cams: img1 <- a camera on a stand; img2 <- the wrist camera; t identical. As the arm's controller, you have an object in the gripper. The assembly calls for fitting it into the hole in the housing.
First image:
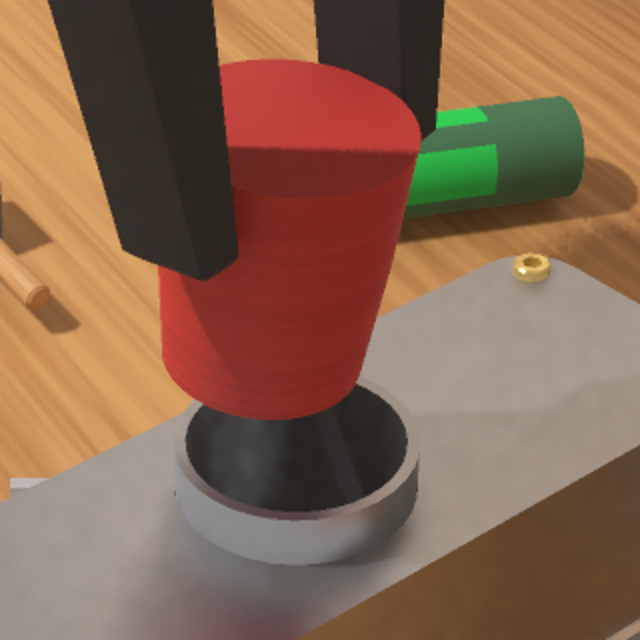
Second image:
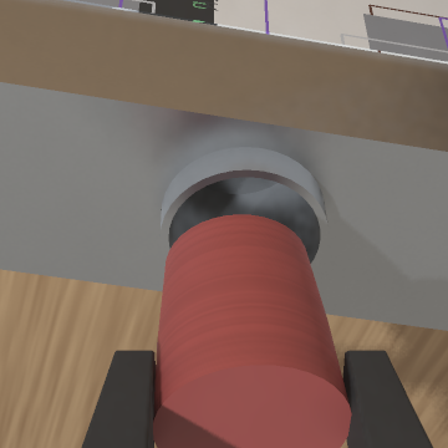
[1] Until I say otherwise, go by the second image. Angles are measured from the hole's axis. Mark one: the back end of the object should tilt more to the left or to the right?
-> left

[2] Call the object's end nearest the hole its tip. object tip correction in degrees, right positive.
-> 2

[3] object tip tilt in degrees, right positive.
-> -2

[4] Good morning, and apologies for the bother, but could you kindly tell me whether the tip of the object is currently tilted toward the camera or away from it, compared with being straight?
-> Toward

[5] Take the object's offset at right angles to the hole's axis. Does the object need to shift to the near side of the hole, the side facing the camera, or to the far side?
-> far

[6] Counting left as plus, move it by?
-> -1.6 mm
